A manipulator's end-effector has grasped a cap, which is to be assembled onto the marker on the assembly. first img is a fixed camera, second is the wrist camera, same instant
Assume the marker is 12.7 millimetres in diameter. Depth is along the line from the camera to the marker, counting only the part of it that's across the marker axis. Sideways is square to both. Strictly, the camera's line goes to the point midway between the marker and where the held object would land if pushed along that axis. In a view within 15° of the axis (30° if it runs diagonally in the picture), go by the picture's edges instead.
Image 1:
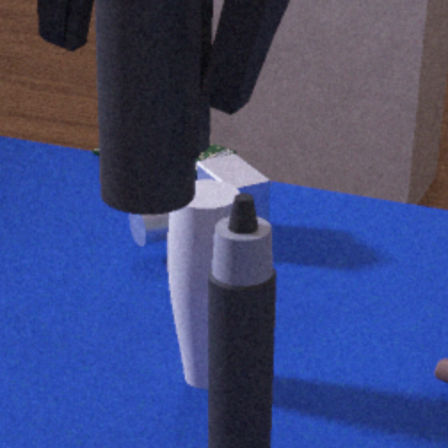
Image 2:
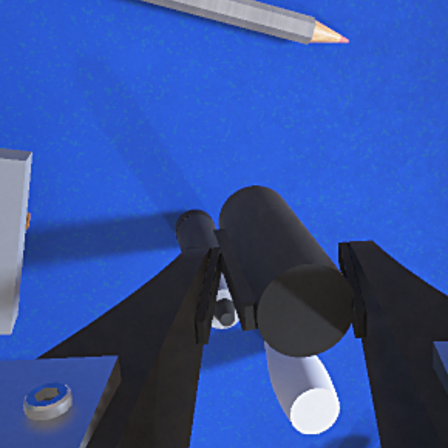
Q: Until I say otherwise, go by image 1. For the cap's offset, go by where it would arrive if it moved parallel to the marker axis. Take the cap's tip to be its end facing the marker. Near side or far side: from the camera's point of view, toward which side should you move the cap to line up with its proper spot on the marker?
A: Far side
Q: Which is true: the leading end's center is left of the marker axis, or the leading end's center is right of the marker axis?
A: Left
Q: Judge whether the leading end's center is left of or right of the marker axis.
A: Left
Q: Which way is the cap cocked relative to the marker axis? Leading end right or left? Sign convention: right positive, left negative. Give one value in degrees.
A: -1.2
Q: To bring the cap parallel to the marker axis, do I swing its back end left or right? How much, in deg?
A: Left, 1.2 degrees
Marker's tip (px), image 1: (243, 197)
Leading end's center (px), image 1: (147, 195)
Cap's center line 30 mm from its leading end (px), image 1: (146, 27)
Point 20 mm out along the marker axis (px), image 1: (245, 100)
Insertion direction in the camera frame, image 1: [0.01, 0.82, 0.58]
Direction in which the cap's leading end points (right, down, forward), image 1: [-0.01, 0.83, 0.56]
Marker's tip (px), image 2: (227, 320)
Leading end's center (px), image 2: (254, 219)
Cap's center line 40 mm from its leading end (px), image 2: (295, 291)
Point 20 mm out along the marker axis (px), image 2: (240, 357)
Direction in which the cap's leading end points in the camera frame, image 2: [-0.24, -0.24, 0.94]
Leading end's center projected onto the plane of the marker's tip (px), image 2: (244, 205)
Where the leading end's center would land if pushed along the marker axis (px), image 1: (149, 256)
